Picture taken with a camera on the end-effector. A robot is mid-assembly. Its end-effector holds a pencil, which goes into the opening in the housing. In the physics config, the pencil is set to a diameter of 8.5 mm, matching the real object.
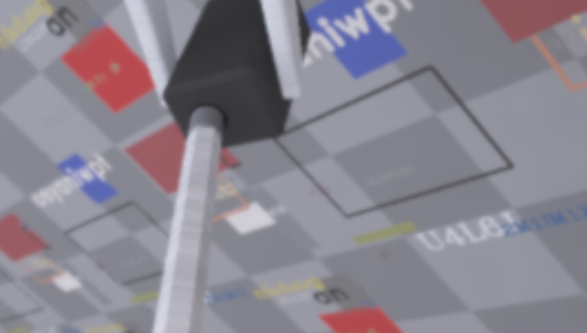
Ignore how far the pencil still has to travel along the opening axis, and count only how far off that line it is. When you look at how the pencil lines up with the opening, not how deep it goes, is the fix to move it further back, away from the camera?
Yes

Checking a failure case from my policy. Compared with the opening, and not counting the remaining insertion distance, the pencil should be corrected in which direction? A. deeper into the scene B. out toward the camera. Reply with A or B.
A

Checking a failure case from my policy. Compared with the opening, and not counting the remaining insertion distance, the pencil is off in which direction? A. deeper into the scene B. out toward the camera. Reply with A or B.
B

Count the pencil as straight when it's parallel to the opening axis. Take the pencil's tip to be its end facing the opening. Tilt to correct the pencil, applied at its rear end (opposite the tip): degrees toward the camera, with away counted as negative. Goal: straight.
-11°

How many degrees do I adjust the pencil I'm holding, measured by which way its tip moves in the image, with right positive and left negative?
7°

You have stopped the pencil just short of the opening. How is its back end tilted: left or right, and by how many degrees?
Right, 7°

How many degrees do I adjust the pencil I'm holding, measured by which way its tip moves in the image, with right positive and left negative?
7°
